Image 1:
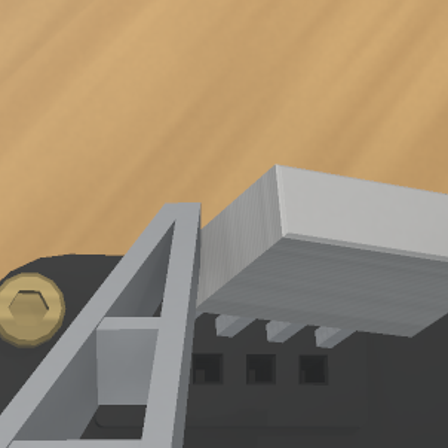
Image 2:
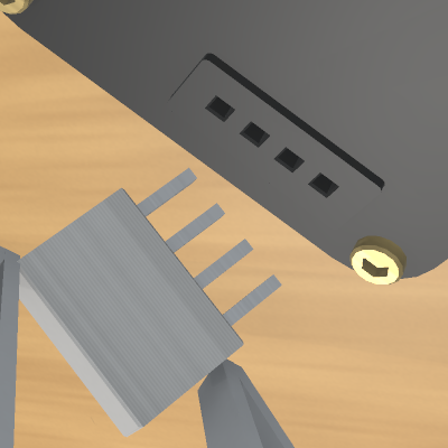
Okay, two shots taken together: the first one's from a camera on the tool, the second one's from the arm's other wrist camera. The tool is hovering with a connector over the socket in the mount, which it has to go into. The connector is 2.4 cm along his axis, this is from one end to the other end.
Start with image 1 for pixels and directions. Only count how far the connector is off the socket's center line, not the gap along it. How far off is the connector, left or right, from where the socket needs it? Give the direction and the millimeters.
1.0 mm left

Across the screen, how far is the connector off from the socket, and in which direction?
1.0 mm to the left

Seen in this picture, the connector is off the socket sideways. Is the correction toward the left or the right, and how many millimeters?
Toward the right, 1.0 mm

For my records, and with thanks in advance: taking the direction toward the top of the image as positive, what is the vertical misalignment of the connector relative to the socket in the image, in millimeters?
+1.7 mm

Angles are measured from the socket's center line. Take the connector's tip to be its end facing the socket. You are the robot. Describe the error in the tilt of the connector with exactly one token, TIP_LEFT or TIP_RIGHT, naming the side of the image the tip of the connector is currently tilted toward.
TIP_LEFT

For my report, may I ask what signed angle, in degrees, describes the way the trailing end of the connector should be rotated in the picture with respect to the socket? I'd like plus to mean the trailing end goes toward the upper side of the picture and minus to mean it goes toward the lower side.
-14°

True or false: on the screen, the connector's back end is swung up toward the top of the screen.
True

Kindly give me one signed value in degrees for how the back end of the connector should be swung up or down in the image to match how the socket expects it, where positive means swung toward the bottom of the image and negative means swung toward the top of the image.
+14°
